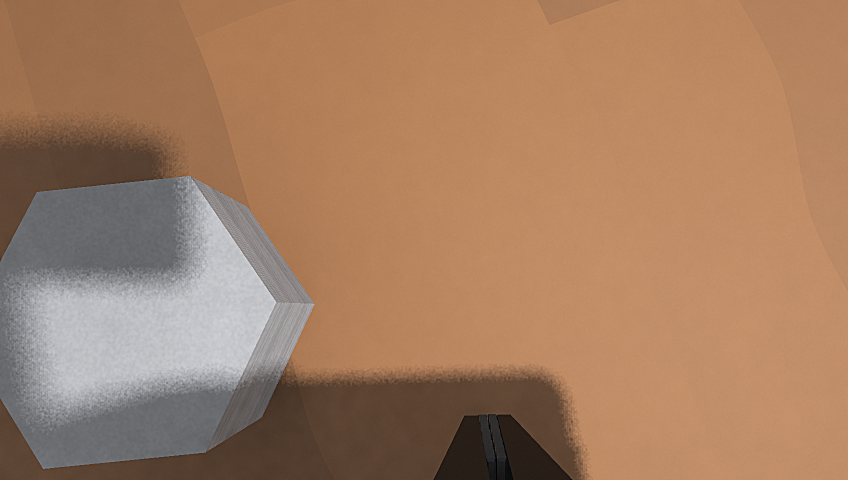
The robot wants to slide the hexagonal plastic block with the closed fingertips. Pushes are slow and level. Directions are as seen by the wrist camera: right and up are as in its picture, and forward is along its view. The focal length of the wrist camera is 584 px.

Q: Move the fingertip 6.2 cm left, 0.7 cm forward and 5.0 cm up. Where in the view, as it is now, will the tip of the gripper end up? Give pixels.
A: [212, 218]

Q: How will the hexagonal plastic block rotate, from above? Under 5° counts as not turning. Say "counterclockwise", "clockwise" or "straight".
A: counterclockwise

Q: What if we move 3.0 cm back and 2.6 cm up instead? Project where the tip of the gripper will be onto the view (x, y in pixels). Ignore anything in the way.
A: [507, 357]

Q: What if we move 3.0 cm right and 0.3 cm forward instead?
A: [622, 444]
